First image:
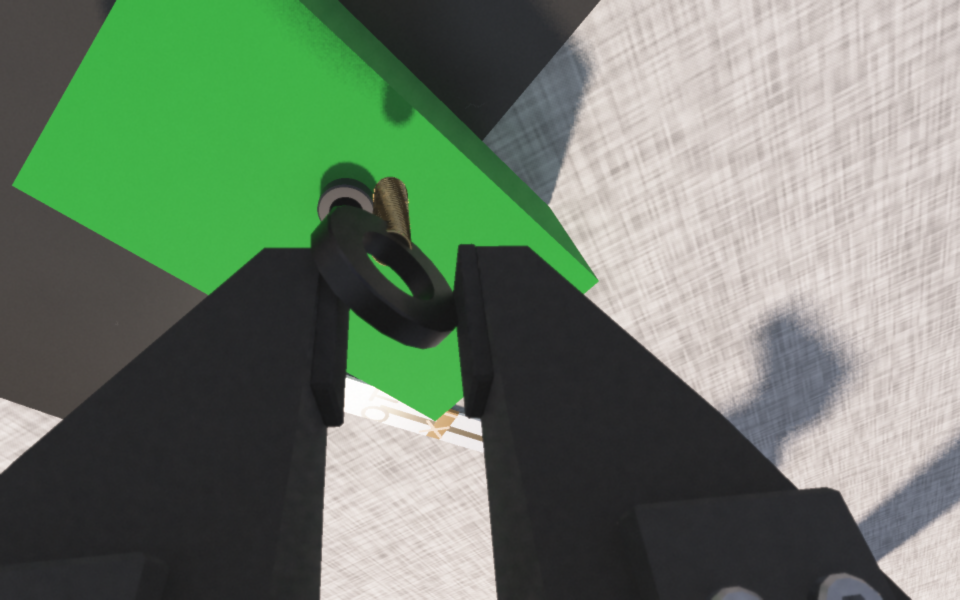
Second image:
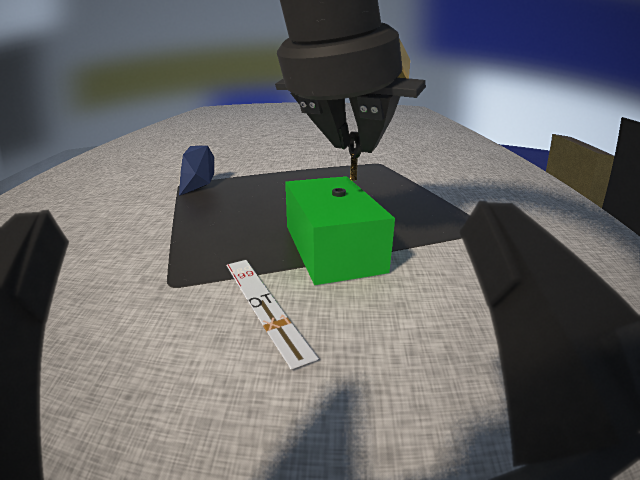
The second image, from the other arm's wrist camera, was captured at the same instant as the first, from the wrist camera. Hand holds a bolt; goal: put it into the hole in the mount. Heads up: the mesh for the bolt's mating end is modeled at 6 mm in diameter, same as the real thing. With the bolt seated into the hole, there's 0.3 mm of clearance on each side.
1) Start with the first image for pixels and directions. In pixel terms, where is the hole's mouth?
[346, 212]

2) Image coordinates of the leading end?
[390, 191]

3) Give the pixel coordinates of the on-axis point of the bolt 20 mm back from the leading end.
[390, 241]

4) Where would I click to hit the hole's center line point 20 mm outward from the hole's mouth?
[336, 261]

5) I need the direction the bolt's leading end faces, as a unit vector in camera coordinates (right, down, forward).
[-0.15, -0.54, 0.83]

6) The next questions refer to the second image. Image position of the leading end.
[353, 179]

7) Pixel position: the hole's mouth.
[339, 190]

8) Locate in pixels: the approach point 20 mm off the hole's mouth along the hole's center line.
[339, 166]

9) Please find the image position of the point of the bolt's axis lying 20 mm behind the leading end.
[354, 156]

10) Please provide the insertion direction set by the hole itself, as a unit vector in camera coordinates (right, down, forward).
[0.00, 0.89, 0.46]

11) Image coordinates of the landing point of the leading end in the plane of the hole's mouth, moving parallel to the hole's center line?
[353, 189]

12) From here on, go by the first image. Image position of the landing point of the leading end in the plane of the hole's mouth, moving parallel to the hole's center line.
[391, 176]

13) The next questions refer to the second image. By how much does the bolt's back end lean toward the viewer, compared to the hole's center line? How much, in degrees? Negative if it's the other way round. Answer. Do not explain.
0

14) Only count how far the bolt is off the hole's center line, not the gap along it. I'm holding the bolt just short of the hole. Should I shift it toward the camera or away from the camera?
I should shift it toward the camera.

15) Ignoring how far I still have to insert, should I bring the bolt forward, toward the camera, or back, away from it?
I should bring it forward.

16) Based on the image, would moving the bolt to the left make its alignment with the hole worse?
No

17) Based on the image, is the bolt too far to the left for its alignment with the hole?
No
